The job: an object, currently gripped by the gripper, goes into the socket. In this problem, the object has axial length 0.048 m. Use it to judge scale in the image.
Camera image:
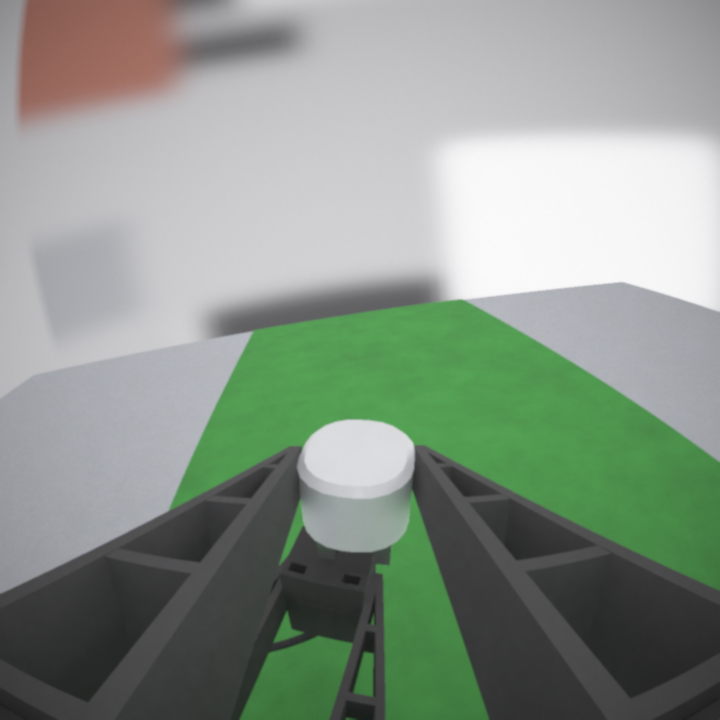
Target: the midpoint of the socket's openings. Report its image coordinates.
(330, 556)

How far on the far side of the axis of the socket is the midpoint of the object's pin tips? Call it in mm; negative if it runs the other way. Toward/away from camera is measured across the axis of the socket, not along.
5

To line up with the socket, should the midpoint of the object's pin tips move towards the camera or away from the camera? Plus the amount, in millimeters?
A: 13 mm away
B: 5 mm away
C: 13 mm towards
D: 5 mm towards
D

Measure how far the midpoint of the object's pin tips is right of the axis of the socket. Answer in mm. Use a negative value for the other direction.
11

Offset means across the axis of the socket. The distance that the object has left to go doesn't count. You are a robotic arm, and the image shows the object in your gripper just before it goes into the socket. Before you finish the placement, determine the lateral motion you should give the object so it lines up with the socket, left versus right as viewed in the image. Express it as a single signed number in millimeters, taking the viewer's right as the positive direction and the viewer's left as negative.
-11 mm

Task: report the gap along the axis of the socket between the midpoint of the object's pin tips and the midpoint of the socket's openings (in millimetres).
4

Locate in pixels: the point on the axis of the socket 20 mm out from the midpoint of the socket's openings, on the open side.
(328, 523)

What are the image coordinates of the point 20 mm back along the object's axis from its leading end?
(357, 508)

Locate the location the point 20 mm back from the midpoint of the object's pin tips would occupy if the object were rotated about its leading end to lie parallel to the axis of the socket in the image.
(358, 507)

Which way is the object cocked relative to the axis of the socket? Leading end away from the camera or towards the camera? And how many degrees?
0°

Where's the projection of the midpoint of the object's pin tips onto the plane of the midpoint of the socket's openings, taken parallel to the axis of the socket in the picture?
(357, 547)

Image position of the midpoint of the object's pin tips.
(358, 541)

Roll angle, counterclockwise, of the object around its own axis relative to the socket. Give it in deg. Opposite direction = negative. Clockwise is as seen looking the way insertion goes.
4

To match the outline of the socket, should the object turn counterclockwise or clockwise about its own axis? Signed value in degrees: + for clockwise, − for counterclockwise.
4

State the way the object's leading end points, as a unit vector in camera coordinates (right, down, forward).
[0.00, 0.93, 0.37]
